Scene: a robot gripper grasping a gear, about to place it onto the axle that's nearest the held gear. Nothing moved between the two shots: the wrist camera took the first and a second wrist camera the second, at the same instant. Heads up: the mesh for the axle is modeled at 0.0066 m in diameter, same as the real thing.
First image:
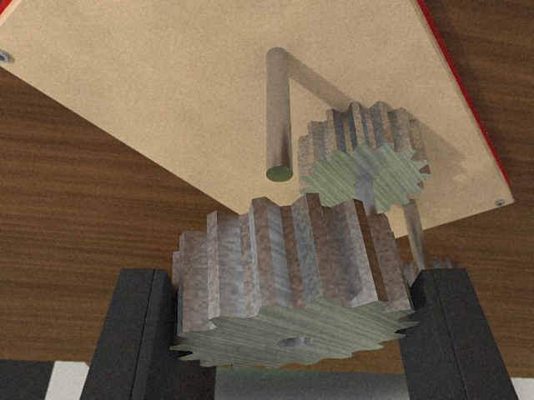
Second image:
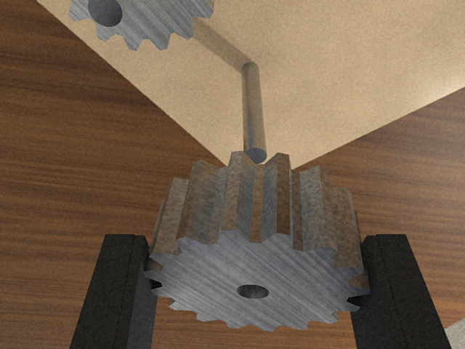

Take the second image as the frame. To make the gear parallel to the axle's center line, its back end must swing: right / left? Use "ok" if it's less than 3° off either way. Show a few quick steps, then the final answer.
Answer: Leading end at x=256, y=219
10 mm back along its center line: x=254, y=256
If it were straight, that would be at x=258, y=256
The difference has a component of 4.2 px left
At about 4.49 px/mm, that's 4.2 / 4.49 = 0.9 mm
Its back end leans asin(0.9 / 10) = 5° that way, so its leading end points right
So: Right
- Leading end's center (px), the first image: x=283, y=253
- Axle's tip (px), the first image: x=279, y=174
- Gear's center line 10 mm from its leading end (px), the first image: x=289, y=299
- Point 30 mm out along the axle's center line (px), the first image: x=282, y=293
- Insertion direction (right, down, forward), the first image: [0.00, -0.84, 0.55]
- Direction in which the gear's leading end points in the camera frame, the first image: [-0.09, -0.83, 0.54]
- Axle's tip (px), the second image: x=255, y=156
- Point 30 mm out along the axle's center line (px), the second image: x=261, y=251
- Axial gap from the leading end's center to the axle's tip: 21.2 mm
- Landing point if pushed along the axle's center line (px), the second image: x=253, y=156
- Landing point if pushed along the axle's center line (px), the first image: x=281, y=173
